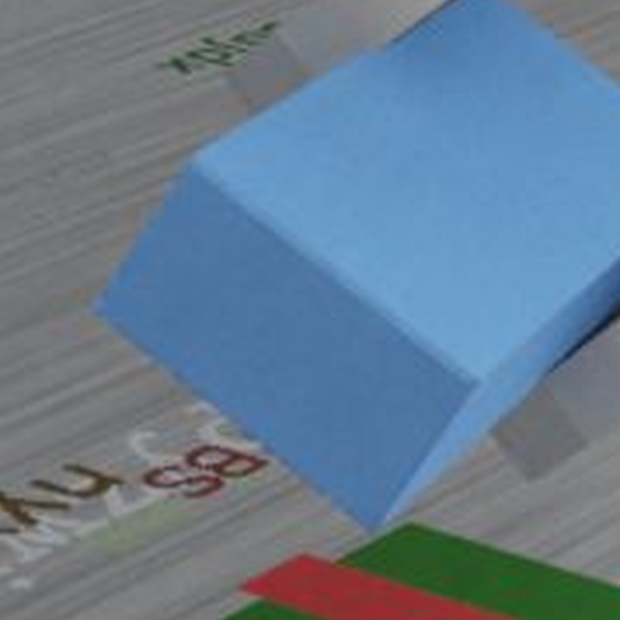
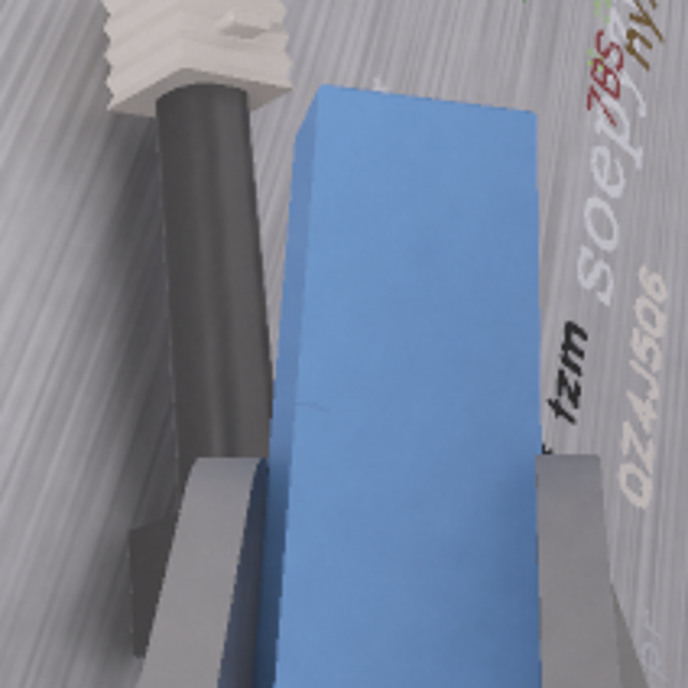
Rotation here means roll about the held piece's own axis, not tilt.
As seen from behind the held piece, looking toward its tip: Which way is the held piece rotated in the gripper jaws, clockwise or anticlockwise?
clockwise

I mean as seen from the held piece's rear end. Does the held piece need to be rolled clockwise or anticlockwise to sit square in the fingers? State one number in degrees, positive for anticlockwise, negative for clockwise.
16.9

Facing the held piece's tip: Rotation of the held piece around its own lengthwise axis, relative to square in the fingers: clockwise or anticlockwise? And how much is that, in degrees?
anticlockwise, 16.9°

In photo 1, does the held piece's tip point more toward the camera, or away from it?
toward
